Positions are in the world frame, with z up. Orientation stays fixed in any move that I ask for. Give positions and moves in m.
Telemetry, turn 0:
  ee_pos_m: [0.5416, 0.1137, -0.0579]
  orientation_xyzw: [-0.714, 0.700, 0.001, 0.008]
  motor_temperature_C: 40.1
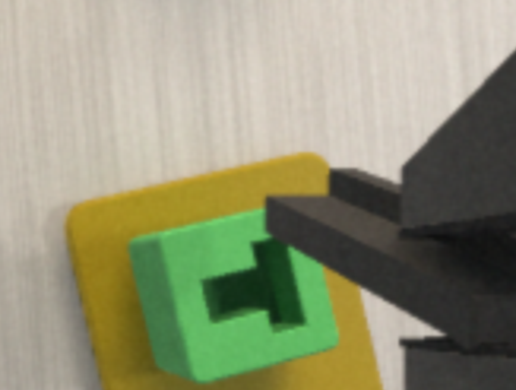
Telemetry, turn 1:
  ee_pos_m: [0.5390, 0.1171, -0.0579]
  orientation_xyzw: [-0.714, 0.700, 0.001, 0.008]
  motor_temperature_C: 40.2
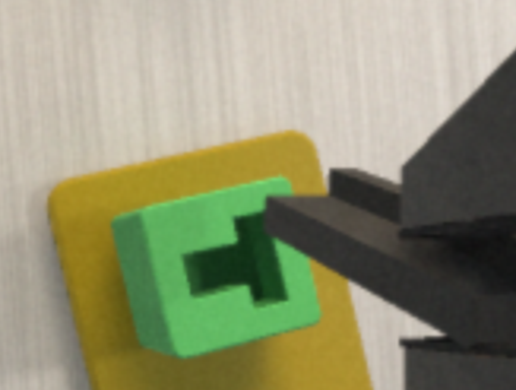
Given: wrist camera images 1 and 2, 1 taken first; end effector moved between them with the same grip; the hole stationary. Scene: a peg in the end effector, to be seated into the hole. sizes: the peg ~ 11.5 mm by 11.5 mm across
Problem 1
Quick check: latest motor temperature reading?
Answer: 40.2 C
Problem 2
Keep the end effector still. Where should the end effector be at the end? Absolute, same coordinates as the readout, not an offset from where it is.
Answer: [0.5390, 0.1171, -0.0579]
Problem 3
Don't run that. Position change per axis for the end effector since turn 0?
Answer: [-0.0026, 0.0034, 0.0000]
